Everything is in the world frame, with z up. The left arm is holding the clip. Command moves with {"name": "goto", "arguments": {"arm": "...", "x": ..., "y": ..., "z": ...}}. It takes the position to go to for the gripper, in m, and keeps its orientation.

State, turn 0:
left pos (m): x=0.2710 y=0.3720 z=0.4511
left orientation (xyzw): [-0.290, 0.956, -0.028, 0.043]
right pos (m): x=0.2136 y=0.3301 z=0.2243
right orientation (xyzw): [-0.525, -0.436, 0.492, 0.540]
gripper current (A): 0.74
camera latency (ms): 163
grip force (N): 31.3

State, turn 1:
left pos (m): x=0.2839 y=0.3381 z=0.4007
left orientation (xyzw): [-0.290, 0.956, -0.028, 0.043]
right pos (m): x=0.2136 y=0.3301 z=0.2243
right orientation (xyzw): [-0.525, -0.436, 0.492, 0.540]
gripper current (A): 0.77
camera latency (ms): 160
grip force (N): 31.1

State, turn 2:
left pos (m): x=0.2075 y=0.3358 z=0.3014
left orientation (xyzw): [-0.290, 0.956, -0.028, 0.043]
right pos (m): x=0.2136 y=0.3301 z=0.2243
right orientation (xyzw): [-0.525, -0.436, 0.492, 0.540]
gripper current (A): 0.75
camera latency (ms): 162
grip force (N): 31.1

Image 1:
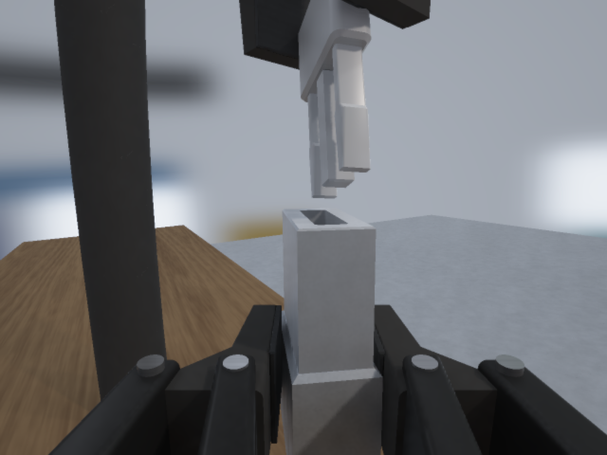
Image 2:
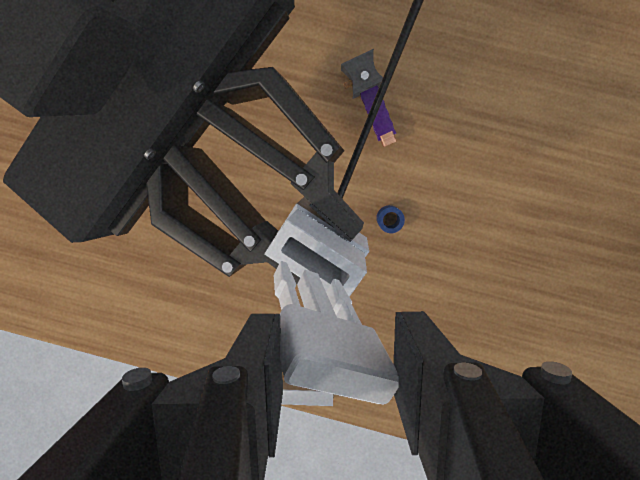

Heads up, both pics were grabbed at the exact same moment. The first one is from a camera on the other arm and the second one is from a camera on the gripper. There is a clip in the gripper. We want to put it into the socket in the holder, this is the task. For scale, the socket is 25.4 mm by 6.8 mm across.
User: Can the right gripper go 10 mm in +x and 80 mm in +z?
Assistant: {"name": "goto", "arguments": {"arm": "right", "x": 0.2236, "y": 0.3301, "z": 0.3043}}

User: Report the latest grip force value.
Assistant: 31.1 N
